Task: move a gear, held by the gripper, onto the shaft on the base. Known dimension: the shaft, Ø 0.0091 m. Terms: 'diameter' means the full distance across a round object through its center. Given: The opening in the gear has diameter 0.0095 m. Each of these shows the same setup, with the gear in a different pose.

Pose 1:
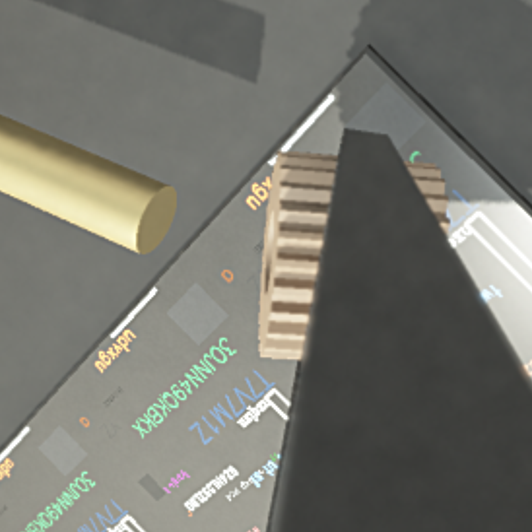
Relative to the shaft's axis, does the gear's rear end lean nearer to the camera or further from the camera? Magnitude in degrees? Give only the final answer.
further, 22 degrees

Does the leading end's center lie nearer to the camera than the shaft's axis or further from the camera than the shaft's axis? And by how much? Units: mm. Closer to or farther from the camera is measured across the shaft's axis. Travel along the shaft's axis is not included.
nearer, 7 mm
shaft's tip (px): (156,220)
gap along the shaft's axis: 18 mm

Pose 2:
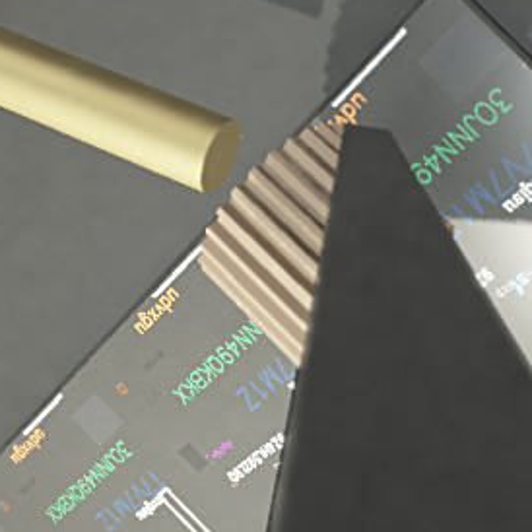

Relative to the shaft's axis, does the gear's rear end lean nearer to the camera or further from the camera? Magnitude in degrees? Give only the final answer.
nearer, 2 degrees

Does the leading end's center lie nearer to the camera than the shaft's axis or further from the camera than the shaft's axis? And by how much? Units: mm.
further, 5 mm
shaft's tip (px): (221,156)
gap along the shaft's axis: 6 mm

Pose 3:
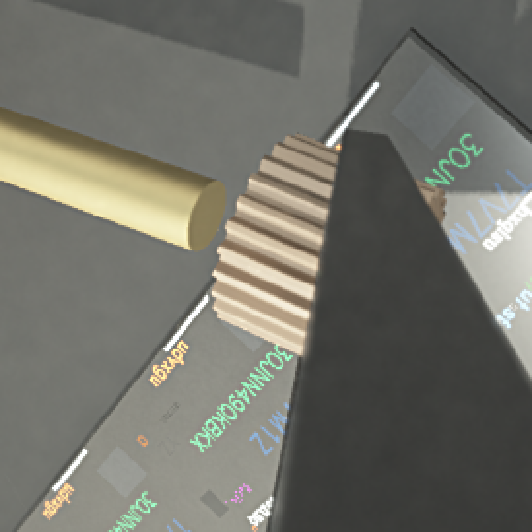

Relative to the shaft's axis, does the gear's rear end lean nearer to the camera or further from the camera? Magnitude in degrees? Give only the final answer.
further, 3 degrees

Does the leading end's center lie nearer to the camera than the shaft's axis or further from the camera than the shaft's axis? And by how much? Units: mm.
nearer, 3 mm
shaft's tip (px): (207,215)
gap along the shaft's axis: 9 mm

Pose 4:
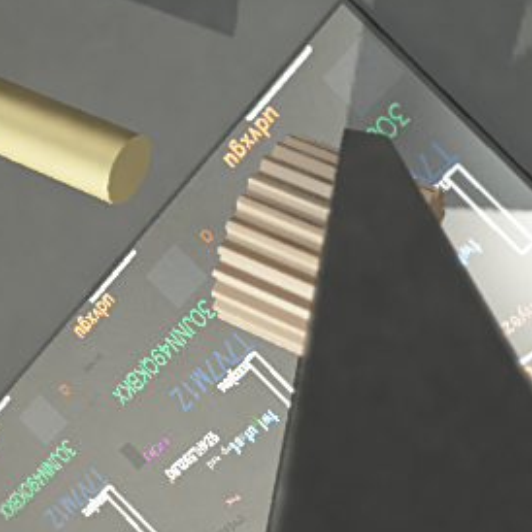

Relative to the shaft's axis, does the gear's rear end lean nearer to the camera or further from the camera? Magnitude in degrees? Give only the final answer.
0 degrees

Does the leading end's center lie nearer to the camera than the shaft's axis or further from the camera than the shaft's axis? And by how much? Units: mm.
0 mm
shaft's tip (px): (129,169)
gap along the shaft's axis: 19 mm

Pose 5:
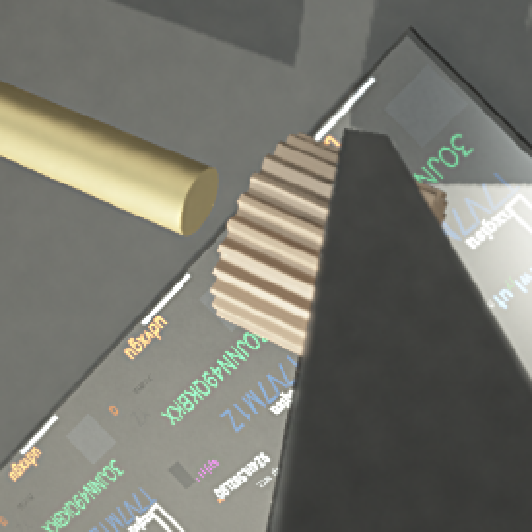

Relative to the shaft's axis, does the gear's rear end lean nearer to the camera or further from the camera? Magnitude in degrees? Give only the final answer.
further, 1 degree

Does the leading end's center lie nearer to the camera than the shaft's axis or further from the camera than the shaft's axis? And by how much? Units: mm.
nearer, 5 mm
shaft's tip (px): (199,201)
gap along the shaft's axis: 11 mm

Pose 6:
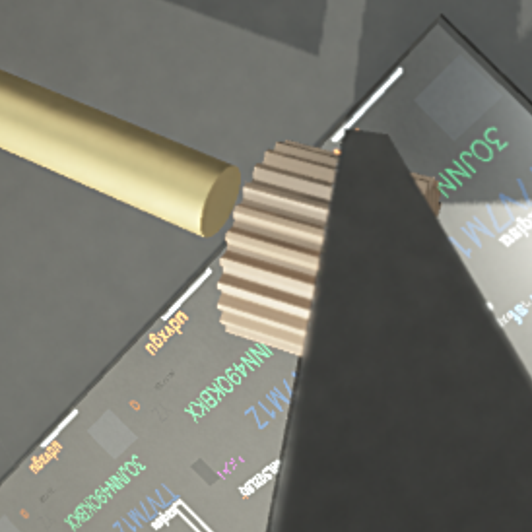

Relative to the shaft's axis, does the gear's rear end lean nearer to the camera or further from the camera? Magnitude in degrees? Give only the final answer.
0 degrees

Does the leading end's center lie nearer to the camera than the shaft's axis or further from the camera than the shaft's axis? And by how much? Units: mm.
further, 1 mm
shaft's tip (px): (220,201)
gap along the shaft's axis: 6 mm
